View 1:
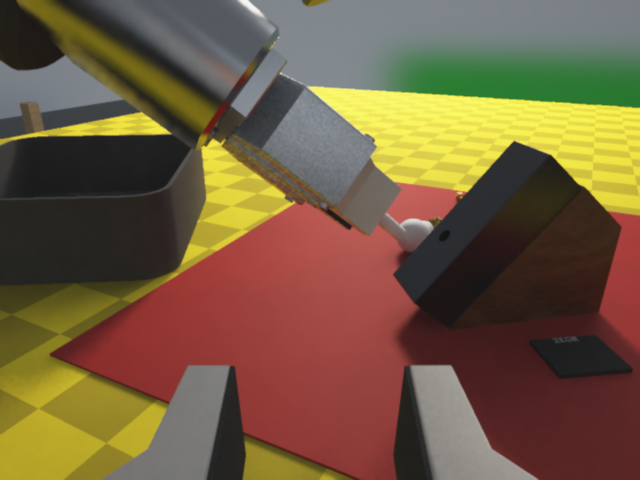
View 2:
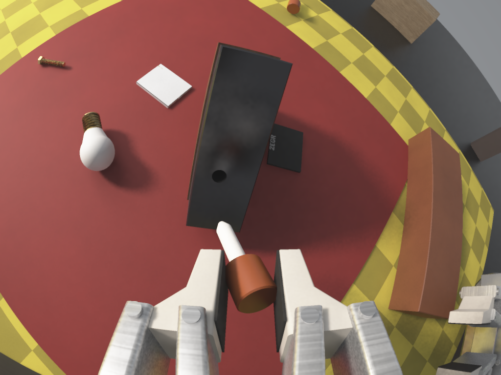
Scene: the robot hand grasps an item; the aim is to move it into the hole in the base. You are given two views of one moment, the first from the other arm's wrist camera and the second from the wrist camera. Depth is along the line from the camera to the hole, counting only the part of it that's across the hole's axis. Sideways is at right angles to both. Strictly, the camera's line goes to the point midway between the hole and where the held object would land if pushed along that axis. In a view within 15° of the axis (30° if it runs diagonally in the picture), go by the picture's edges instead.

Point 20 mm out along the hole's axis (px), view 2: (220, 203)
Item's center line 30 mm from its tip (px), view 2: (248, 279)
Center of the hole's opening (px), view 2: (219, 176)
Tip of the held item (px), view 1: (404, 237)
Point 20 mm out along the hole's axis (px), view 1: (415, 211)
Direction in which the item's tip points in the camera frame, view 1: [0.64, 0.46, 0.62]
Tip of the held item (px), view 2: (221, 223)
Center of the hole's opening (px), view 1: (444, 235)

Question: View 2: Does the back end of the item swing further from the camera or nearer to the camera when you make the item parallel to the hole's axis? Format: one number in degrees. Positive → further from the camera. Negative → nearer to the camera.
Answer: -1

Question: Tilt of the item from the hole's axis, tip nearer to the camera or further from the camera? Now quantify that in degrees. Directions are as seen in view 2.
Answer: Nearer, 1°
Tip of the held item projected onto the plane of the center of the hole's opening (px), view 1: (429, 257)

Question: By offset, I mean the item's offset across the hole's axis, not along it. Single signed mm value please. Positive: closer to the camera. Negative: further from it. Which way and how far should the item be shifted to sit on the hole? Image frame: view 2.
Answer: 12.5
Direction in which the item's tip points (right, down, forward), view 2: [-0.37, -0.51, 0.78]
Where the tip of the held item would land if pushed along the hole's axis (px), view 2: (219, 199)
